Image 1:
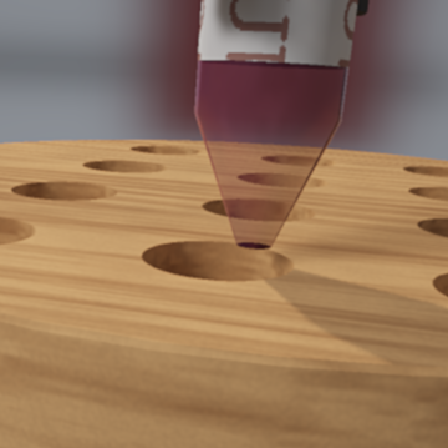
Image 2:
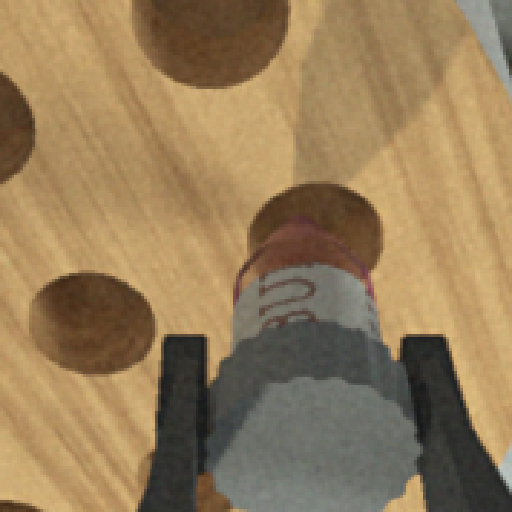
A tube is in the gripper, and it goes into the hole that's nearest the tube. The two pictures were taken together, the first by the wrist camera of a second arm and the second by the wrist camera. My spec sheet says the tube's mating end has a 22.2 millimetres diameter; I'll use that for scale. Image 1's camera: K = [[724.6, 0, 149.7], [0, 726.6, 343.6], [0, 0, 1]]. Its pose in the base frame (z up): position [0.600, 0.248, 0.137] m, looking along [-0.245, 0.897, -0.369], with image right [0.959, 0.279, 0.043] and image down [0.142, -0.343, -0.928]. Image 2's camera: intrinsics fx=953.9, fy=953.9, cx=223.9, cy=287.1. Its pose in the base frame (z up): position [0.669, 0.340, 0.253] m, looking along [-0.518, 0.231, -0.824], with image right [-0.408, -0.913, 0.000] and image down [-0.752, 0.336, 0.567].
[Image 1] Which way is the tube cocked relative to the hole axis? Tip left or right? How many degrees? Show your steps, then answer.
Tip at (253, 245)
30 mm back along its center line: (274, 45)
If it were straight, that would be at (273, 45)
The difference has a component of 0.9 px right
At about 6.84 px/mm, that's 0.9 / 6.84 = 0.1 mm
Its rear end leans asin(0.1 / 30) = 0° that way
So: 0 degrees
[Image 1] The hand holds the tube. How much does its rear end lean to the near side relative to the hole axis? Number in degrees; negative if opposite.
-2
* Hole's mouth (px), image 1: (217, 259)
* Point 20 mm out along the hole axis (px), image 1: (227, 132)
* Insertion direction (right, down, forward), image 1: [-0.04, 0.93, 0.37]
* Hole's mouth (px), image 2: (315, 243)
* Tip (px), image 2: (299, 228)
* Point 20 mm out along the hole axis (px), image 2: (325, 307)
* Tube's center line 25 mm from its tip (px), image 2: (304, 314)
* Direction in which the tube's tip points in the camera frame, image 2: [0.03, -0.58, 0.81]
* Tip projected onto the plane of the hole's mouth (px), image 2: (298, 220)
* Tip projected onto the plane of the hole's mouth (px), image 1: (252, 261)
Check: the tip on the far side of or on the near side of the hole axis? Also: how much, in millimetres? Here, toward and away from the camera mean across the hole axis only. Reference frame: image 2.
5.2 mm to the near side
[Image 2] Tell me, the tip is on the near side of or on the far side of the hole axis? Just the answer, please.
Near side
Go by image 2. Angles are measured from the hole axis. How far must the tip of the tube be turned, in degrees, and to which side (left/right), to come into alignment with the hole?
2 degrees, left
